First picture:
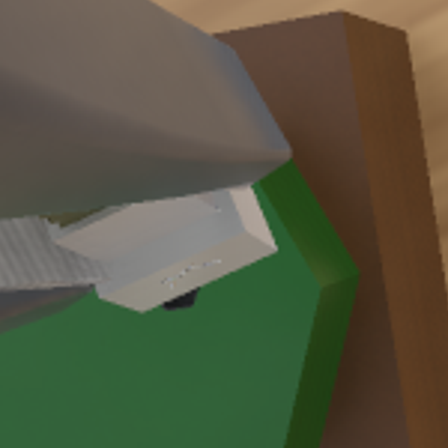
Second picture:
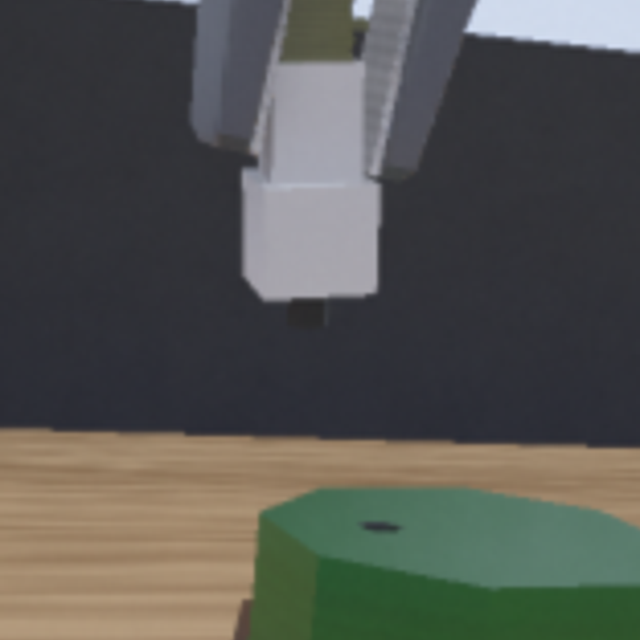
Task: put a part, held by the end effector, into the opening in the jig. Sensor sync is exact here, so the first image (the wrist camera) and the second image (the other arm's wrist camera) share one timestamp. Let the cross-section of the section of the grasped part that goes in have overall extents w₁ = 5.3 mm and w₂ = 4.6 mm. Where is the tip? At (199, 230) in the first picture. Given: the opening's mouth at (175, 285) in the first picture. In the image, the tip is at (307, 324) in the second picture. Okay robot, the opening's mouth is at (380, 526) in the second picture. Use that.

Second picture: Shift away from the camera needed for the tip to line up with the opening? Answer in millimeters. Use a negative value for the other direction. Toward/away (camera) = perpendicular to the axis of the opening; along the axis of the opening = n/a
6
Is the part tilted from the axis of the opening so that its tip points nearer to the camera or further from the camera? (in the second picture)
Further
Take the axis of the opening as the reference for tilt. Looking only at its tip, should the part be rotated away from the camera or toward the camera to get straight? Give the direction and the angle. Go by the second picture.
Toward the camera, 10°
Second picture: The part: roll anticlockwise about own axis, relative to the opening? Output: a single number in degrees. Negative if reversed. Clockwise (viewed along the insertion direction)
16
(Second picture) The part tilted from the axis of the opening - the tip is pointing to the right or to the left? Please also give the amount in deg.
Right, 3 deg
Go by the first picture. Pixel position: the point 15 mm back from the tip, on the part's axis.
(155, 206)
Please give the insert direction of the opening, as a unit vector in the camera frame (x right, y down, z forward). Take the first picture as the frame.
[0.23, -0.05, 0.97]
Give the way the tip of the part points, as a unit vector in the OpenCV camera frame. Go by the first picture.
[0.19, 0.13, 0.97]
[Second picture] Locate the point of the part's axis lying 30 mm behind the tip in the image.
(311, 67)
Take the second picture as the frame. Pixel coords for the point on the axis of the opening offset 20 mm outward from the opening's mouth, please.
(396, 373)
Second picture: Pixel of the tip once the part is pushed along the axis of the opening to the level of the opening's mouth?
(290, 529)
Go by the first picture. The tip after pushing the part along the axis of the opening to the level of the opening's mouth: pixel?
(268, 218)
